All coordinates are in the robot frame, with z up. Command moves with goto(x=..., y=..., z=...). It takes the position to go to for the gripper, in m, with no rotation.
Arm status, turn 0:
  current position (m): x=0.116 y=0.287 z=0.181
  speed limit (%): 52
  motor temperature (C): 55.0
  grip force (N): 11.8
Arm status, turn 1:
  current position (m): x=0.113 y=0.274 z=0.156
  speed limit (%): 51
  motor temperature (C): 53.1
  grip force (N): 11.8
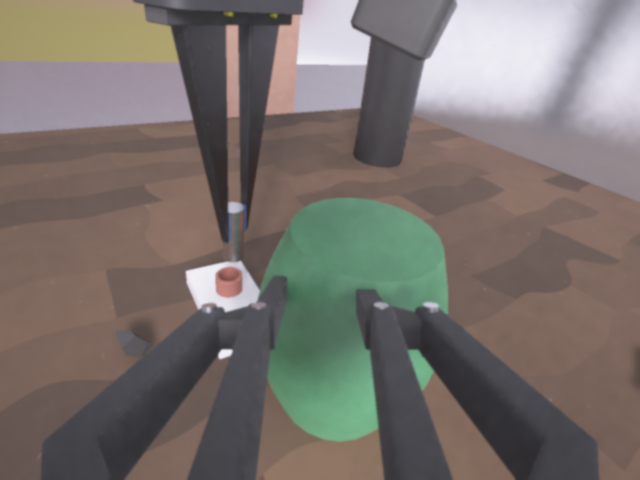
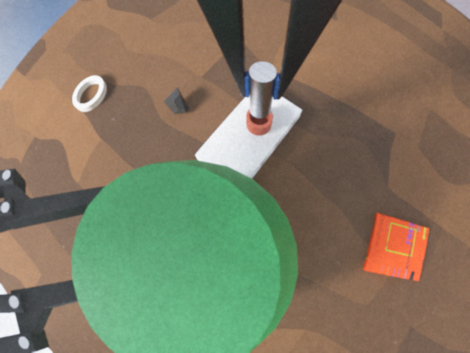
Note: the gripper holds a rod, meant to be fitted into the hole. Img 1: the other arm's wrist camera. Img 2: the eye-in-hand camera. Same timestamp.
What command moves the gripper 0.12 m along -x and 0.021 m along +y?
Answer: goto(x=-0.007, y=0.295, z=0.156)

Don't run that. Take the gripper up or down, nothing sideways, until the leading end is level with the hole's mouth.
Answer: goto(x=0.113, y=0.274, z=0.139)

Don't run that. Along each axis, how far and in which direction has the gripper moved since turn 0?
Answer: x=-0.003 y=-0.013 z=-0.025
